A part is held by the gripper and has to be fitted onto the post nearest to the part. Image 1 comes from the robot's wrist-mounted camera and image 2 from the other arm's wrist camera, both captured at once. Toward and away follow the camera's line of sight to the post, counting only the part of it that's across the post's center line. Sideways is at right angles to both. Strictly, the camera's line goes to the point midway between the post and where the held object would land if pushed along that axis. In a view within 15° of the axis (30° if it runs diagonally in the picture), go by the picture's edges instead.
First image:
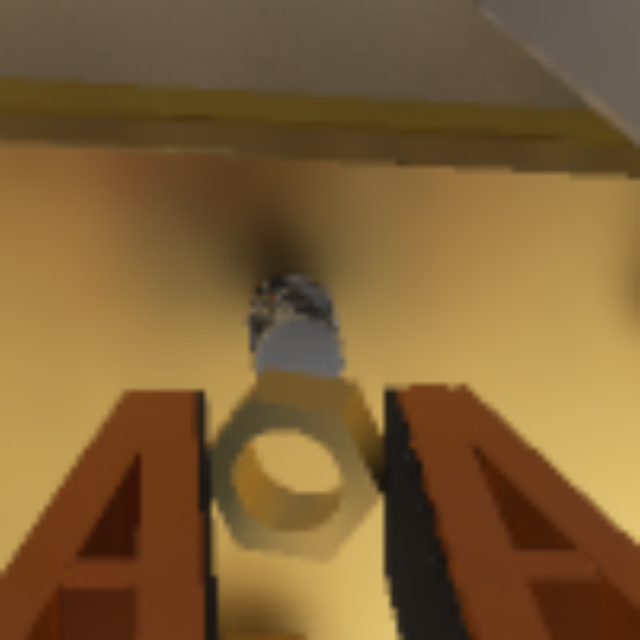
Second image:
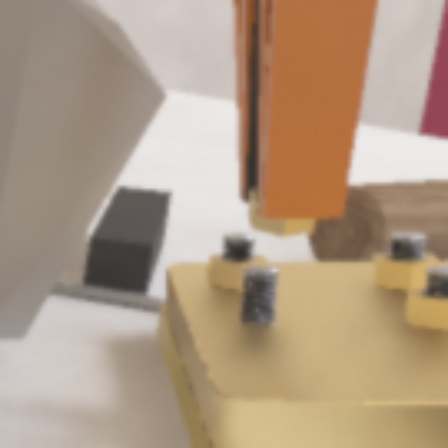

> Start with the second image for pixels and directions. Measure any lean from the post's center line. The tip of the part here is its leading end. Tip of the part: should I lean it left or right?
Right.
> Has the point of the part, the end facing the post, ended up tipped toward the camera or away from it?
Away from it
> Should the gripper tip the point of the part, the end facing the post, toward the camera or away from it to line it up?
Toward the camera
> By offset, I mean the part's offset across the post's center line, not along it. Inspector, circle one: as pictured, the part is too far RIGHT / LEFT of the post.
Right
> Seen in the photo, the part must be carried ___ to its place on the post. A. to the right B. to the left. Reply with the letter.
B
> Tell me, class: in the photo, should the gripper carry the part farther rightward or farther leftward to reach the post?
It should carry it farther leftward.
